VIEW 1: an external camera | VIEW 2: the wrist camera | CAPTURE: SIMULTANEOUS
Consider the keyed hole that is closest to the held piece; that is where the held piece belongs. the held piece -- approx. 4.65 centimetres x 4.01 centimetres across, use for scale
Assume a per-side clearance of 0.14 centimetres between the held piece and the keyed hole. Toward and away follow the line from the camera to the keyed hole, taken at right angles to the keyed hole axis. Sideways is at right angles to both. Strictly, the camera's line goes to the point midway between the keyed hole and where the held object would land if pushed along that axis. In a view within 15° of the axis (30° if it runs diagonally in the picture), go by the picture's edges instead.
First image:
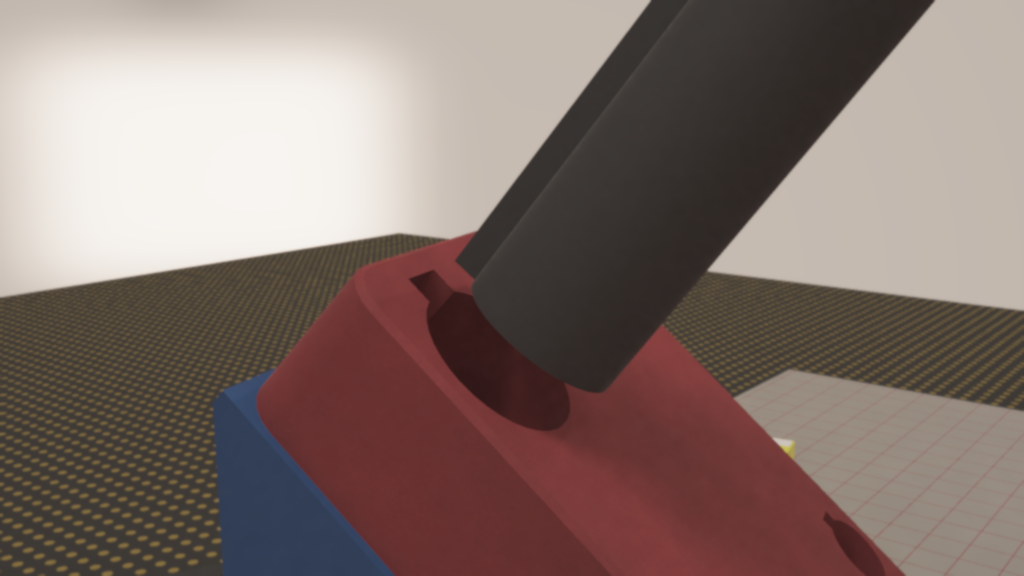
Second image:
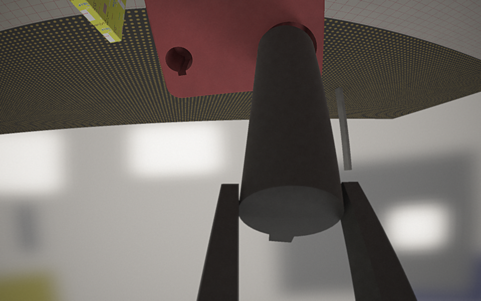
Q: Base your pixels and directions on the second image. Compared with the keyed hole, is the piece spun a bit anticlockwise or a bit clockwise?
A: clockwise

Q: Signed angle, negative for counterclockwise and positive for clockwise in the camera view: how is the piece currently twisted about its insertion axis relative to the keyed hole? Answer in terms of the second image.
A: 8°

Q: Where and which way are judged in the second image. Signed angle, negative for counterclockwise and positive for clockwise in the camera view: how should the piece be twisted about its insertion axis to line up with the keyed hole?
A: -8°

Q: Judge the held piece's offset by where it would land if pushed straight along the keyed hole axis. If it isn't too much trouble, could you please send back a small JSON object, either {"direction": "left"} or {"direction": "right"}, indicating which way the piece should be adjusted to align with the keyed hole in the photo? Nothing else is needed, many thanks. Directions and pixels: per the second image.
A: {"direction": "right"}

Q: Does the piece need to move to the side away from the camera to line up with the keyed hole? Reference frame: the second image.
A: Yes

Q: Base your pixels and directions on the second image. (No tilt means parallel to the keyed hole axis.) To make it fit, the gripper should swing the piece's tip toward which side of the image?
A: Left

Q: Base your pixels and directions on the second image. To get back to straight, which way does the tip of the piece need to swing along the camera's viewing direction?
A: Away from the camera

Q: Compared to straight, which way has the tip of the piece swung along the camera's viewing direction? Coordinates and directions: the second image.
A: Toward the camera
